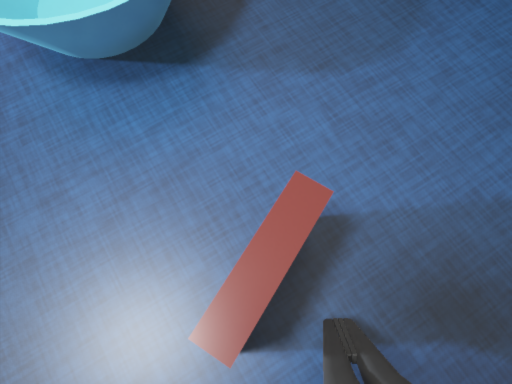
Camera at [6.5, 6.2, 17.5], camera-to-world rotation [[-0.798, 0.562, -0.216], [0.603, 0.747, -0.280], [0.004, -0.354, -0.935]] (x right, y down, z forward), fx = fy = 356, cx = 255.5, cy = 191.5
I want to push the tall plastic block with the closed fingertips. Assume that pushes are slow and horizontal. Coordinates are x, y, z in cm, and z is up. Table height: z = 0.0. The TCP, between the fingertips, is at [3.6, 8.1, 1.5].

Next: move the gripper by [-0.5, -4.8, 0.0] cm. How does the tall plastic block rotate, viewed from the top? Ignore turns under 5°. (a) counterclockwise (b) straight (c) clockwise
a

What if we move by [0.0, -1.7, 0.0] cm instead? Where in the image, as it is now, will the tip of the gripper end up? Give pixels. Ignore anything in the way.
[311, 288]

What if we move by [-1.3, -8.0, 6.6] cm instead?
[245, 79]

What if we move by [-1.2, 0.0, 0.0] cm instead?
[357, 304]
